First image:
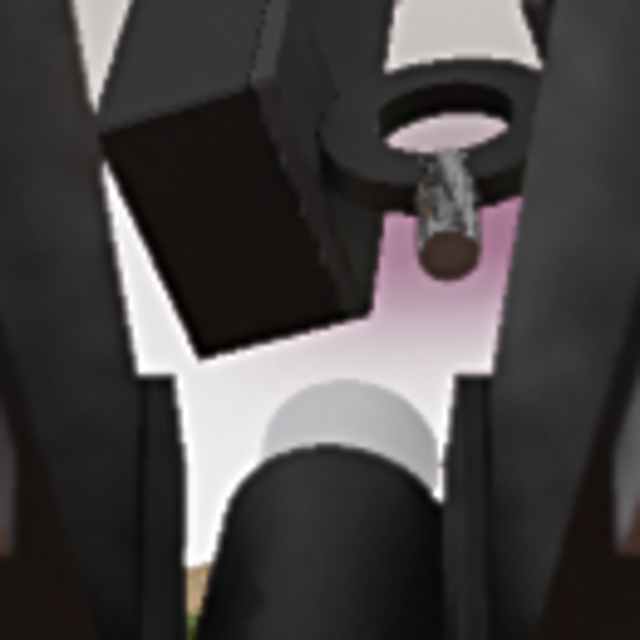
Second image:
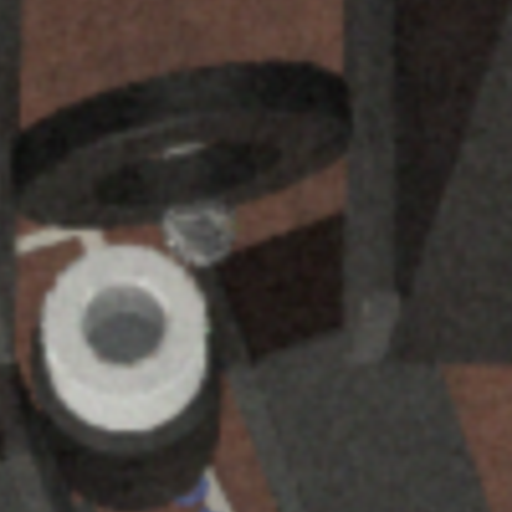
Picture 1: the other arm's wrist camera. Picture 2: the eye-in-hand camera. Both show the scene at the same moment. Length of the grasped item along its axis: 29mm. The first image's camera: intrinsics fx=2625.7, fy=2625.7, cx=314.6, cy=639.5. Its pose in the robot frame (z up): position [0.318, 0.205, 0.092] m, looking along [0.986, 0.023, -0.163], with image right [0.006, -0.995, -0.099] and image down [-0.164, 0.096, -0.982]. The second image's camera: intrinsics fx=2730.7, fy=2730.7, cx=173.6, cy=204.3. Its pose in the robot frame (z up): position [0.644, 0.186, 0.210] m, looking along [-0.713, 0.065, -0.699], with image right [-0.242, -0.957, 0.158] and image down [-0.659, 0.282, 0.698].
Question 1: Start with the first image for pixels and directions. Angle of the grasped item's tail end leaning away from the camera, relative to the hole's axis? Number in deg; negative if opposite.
-1
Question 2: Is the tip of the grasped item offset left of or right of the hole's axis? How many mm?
5 mm right
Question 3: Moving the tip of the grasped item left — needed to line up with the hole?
Yes
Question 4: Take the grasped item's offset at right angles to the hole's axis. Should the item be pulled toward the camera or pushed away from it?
pushed
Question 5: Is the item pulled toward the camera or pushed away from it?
pulled
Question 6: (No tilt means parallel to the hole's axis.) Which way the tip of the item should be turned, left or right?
It should be turned to the left.
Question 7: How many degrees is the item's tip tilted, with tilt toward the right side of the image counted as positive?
4°
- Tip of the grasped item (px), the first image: (449,255)
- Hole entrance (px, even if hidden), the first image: (350,452)
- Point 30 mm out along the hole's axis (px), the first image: (387,237)
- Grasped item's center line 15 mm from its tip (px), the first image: (446,157)
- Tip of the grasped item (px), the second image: (200,229)
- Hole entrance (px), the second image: (124,321)
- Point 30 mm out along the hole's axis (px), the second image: (114,199)
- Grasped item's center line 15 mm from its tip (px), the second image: (186,168)
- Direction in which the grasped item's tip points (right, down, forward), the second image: [0.07, 0.25, 0.97]
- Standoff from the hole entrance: 24 mm
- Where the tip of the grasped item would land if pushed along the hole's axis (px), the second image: (198,324)
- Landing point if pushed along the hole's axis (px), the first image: (426,431)
